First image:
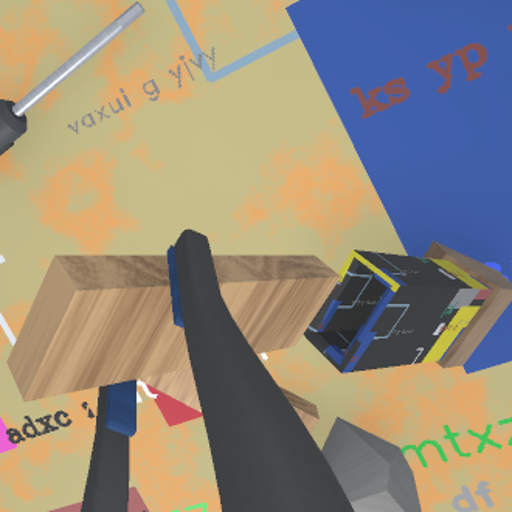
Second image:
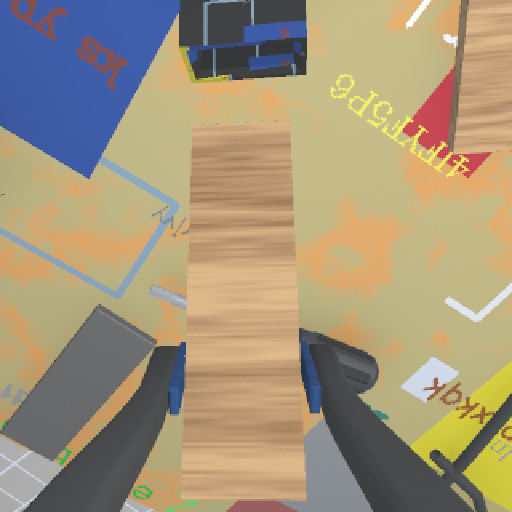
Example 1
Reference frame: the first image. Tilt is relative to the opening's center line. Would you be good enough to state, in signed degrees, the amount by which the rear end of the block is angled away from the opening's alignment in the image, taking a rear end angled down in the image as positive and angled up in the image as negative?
+3°

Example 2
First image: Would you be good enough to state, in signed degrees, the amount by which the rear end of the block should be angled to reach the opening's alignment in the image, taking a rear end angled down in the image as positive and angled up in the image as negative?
-3°

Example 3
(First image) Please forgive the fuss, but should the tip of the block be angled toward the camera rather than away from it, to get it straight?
Yes

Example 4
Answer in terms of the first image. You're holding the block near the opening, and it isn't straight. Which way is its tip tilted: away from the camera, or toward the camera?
away

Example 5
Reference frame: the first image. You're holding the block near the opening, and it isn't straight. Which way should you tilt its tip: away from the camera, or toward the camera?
toward

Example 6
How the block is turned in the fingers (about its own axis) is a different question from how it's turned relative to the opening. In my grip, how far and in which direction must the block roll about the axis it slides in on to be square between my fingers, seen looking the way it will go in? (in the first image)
5° clockwise

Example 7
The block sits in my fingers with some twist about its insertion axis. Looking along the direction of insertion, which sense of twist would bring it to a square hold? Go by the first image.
Clockwise

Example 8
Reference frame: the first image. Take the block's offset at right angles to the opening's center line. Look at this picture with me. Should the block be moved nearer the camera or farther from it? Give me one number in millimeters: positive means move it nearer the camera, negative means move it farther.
+0.9 mm

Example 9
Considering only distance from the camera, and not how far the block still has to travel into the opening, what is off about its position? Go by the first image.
It is too far from the camera

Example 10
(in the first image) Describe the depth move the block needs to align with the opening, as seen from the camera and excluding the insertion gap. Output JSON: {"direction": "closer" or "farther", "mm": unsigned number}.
{"direction": "closer", "mm": 0.9}

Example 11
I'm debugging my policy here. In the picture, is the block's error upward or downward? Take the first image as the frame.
Upward

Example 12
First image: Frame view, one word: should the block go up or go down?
down

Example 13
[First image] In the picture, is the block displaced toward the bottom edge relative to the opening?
No
